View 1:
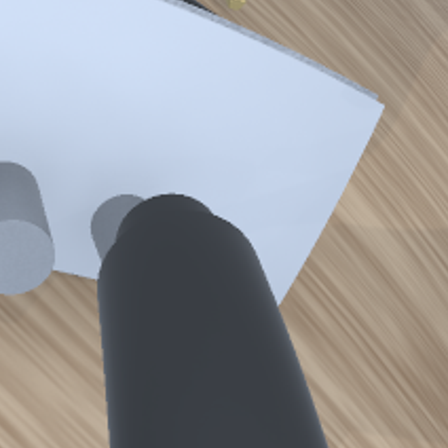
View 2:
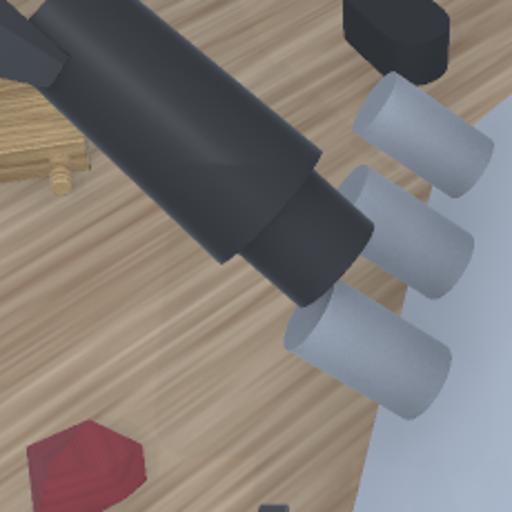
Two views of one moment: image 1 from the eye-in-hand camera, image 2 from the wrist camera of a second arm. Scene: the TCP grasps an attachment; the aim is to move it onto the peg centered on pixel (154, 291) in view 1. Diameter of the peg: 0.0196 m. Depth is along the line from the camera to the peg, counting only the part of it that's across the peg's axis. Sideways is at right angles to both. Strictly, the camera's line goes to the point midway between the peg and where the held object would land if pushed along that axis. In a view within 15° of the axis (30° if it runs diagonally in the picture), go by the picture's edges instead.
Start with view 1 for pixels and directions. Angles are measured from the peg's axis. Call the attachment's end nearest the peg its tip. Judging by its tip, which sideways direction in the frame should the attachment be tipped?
Left
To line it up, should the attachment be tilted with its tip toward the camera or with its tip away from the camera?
Tilt it 9° with its tip toward the camera.
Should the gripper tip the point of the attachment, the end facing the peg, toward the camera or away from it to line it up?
Toward the camera
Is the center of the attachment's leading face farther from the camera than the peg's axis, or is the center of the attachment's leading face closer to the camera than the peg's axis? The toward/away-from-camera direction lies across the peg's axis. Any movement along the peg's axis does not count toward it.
Closer
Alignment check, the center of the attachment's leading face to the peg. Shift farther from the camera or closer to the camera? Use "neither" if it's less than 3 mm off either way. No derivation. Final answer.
Farther
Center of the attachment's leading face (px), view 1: (168, 244)
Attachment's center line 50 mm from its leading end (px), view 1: (203, 390)
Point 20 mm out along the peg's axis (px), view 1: (178, 344)
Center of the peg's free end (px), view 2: (308, 311)
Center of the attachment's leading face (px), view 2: (337, 265)
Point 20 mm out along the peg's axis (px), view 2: (234, 266)
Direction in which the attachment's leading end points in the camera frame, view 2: [0.73, 0.67, 0.17]
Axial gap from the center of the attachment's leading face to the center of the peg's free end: 2.7 mm
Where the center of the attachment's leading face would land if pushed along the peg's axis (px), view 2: (347, 271)
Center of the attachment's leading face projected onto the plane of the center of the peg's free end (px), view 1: (165, 238)
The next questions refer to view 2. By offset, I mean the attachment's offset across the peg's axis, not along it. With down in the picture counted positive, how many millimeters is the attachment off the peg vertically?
-11.9 mm
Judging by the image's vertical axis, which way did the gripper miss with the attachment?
Up
